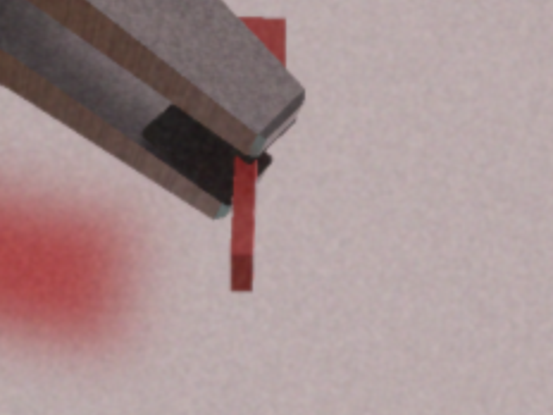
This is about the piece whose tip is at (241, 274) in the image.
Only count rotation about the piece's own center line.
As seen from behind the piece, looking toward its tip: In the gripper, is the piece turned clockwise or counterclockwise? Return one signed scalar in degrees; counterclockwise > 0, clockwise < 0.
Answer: -16
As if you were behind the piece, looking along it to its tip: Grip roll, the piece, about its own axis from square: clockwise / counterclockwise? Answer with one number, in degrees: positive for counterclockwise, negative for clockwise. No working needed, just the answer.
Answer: -16
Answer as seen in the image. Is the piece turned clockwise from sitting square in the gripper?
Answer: no
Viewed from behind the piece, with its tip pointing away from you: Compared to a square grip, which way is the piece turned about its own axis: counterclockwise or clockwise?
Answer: clockwise
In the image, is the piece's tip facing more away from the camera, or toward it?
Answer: toward
